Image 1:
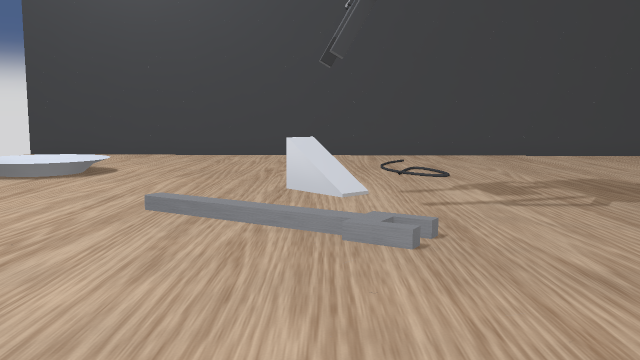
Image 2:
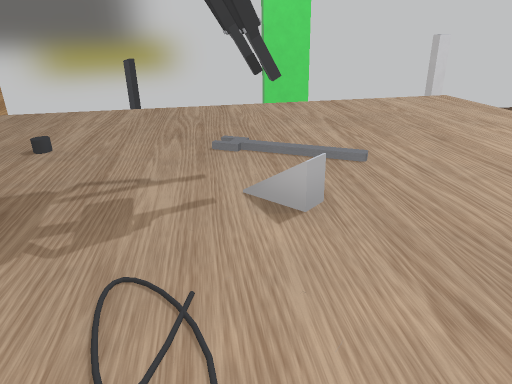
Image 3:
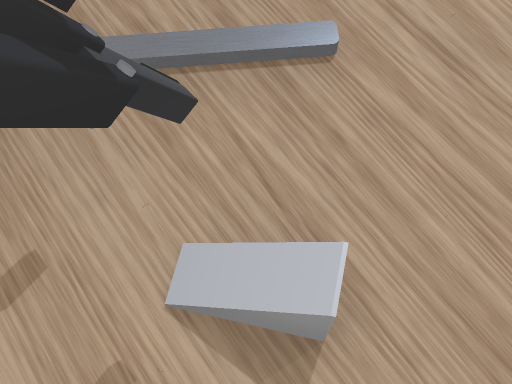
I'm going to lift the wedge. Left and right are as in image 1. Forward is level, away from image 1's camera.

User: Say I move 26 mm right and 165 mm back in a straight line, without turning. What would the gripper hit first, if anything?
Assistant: Nothing
